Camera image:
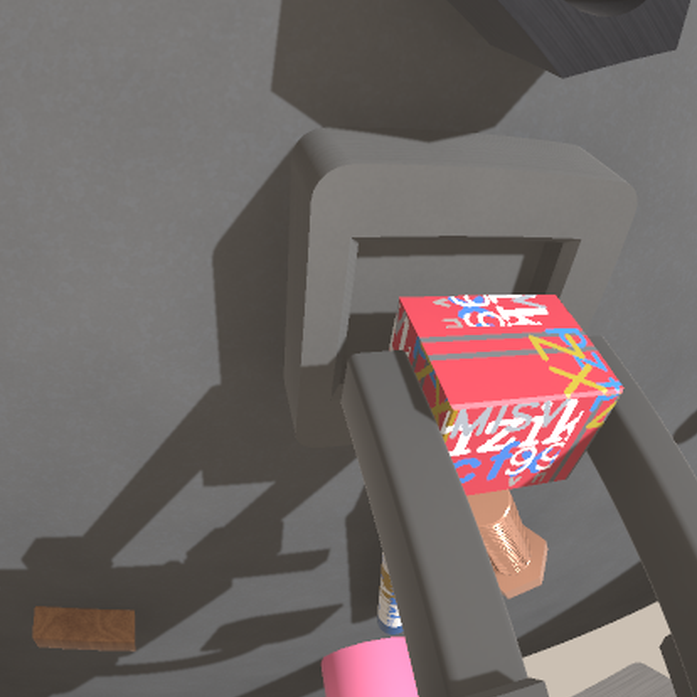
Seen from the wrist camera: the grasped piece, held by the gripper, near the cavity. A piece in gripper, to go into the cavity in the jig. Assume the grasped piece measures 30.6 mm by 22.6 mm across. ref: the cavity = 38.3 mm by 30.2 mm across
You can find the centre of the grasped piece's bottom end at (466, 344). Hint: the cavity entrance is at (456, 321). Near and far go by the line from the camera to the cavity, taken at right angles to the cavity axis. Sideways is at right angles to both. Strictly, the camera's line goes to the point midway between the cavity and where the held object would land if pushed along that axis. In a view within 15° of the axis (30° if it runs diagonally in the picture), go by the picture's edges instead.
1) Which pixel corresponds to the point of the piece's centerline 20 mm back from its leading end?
(510, 428)
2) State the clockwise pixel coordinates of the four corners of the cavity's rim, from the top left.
(362, 249), (569, 248), (519, 375), (341, 391)
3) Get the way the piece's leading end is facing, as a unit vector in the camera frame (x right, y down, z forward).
[-0.06, -0.70, 0.71]
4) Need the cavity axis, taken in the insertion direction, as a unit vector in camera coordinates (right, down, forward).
[-0.08, -0.71, 0.70]
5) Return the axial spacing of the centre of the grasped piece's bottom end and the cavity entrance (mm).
0.6 mm
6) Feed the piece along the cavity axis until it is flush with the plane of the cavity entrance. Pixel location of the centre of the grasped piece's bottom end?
(465, 342)
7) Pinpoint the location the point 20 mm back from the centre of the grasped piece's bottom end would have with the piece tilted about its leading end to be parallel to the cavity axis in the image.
(511, 429)
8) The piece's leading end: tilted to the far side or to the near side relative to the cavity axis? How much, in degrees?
Far side, 2 deg
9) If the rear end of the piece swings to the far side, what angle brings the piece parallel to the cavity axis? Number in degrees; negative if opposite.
2
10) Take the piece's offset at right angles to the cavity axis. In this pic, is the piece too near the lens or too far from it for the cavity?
Too far
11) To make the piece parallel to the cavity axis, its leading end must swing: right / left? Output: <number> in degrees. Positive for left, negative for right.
0
